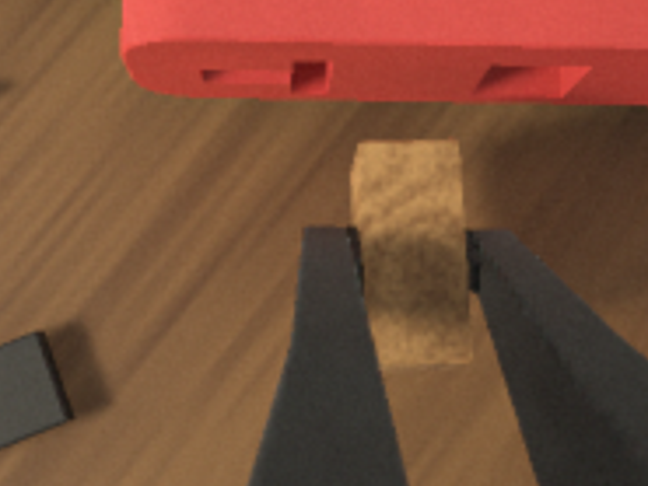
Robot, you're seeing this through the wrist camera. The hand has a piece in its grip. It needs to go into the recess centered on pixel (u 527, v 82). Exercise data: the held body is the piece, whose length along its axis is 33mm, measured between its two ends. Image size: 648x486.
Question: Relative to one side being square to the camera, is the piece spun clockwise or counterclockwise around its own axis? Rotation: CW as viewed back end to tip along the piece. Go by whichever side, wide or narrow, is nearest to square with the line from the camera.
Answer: clockwise
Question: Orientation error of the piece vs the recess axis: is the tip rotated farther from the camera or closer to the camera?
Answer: farther
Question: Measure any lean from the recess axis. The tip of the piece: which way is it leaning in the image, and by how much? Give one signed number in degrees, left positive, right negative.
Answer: 2.6°
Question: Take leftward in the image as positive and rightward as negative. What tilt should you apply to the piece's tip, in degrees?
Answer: -2.6°
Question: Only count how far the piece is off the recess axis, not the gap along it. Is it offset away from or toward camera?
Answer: Toward
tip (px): (401, 154)
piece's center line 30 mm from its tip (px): (411, 345)
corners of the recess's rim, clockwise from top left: (490, 65), (592, 67), (561, 97), (469, 95)
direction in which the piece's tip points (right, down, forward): [-0.02, -0.96, 0.28]
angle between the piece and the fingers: 60.4°
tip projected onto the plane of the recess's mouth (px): (401, 74)
